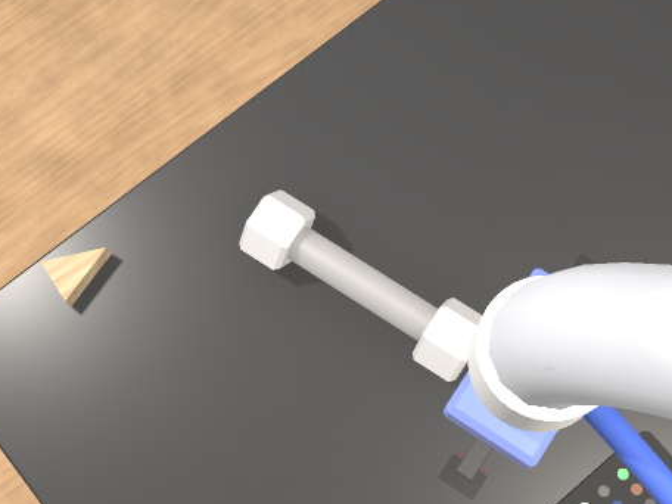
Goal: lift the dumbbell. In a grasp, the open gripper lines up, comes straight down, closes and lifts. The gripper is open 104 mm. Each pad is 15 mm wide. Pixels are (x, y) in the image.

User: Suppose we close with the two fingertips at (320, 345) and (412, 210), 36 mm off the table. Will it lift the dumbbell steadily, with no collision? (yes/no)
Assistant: no
